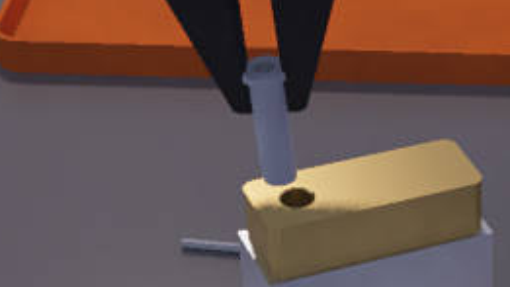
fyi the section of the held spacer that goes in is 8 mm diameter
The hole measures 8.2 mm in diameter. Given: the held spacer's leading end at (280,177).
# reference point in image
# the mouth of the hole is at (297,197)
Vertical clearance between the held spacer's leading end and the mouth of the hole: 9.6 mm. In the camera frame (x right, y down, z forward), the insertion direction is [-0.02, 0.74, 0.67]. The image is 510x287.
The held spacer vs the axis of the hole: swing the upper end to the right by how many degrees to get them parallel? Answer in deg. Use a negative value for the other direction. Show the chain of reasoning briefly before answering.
Leading end at (280,177)
20 mm back along its center line: (269,102)
If it were straight, that would be at (274,102)
The difference has a component of 5.1 px to the left
At about 4.42 px/mm, that's 5.1 / 4.42 = 1.2 mm
Its upper end leans asin(1.2 / 20) = 3° that way, so its leading end points to the right
=> 3

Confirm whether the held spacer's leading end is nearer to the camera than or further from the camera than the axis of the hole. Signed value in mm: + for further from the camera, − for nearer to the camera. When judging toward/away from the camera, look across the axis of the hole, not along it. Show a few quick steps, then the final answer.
Leading end at (280,177), hole at (297,197)
Gap along the axis ≈ 9.6 mm
Pushed straight in, it lands at (283,211)
Its miss has a component of 13.4 px nearer to the camera
Scale that way ≈ 2.29 px/mm
Offset = 13.4 / 2.29 = 5.9 mm
=> -5.9
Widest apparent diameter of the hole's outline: 34 px
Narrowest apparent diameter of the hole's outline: 19 px
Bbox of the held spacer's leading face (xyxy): [263, 168, 297, 186]
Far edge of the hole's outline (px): (296,188)
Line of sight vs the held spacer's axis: 58 deg
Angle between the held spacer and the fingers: 0 deg
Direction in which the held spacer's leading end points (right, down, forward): [0.03, 0.74, 0.67]
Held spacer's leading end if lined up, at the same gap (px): (294,163)
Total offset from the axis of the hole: 6.9 mm
